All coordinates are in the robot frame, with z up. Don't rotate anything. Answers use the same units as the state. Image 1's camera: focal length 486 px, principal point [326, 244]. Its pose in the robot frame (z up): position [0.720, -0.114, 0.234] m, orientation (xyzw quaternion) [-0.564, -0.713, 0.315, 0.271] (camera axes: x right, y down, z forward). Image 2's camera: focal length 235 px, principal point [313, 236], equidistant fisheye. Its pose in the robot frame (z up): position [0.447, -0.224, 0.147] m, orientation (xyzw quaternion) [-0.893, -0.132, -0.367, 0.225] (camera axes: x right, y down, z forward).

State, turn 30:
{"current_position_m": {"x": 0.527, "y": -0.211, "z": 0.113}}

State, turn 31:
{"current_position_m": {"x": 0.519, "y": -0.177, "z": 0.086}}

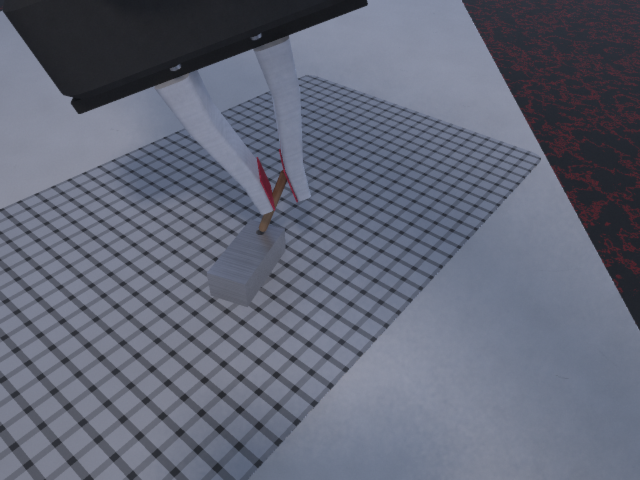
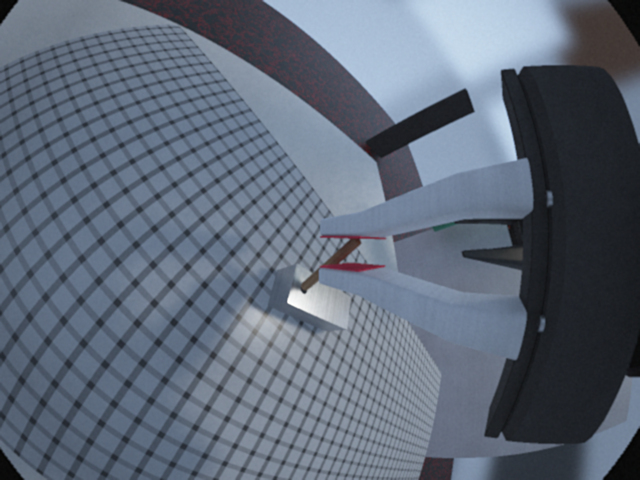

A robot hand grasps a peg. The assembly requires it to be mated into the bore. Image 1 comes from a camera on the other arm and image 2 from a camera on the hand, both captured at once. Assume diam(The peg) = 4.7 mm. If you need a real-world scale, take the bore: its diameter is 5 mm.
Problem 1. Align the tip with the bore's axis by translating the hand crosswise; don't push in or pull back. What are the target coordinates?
{"x": 0.520, "y": -0.177, "z": 0.086}
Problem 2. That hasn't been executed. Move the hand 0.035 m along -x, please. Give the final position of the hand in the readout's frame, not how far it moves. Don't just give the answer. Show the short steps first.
Now at {"x": 0.519, "y": -0.177, "z": 0.086}
Move by {"x": -0.035, "y": 0.000, "z": 0.000}
x: 0.519 - 0.035 = 0.484
y: -0.177 + 0.000 = -0.177
z: 0.086 + 0.000 = 0.086
Answer: {"x": 0.484, "y": -0.177, "z": 0.086}
